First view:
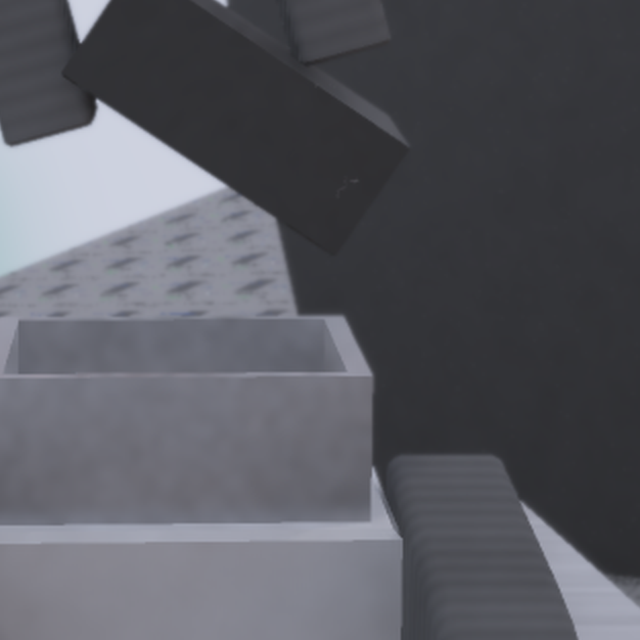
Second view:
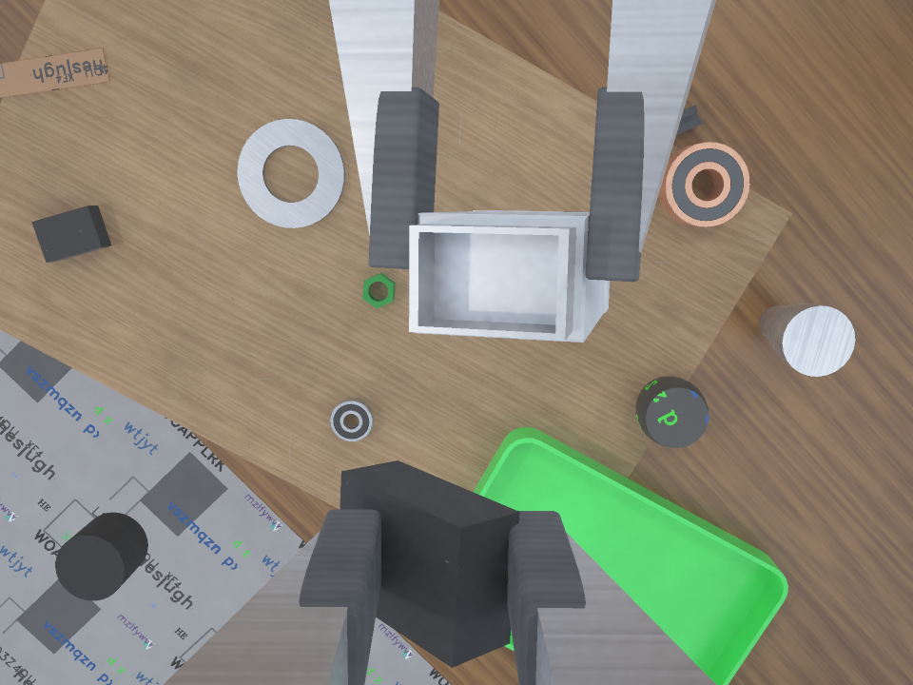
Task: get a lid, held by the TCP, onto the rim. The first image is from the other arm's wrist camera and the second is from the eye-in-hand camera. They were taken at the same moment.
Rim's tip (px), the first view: [173, 344]
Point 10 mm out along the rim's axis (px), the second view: [472, 287]
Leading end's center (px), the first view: [198, 148]
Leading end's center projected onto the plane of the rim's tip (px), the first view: [198, 236]
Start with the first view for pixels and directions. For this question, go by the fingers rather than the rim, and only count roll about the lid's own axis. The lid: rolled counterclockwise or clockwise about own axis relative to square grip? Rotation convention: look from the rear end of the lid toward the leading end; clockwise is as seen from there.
Clockwise
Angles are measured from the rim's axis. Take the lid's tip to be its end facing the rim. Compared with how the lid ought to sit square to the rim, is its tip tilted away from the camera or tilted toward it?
Away from the camera
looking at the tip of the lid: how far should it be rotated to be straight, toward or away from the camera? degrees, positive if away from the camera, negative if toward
-2°
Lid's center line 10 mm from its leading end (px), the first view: [254, 66]
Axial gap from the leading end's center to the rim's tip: 8.9 mm
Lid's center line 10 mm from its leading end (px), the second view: [405, 558]
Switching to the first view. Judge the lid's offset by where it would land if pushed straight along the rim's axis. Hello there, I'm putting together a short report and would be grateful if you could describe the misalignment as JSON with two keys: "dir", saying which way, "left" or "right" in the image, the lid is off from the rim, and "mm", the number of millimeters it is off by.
{"dir": "right", "mm": 2.1}
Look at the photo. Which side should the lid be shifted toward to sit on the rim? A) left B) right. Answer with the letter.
A
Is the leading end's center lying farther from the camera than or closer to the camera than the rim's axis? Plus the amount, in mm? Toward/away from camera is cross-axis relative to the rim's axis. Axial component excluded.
44.9 mm farther
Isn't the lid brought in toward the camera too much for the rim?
No
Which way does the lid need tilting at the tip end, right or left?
Right
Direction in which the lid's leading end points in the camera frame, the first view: [-0.56, 0.82, 0.09]
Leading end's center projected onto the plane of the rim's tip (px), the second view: [463, 526]
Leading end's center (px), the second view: [451, 545]
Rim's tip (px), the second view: [486, 282]
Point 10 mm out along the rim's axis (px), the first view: [173, 214]
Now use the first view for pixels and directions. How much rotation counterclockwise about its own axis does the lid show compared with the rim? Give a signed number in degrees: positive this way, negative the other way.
-2
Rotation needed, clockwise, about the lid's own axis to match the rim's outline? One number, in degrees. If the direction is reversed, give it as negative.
-2
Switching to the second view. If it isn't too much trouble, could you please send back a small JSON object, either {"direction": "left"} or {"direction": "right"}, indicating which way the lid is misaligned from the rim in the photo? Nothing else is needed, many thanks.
{"direction": "left"}
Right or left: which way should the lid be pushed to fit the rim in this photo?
It should be pushed to the right.
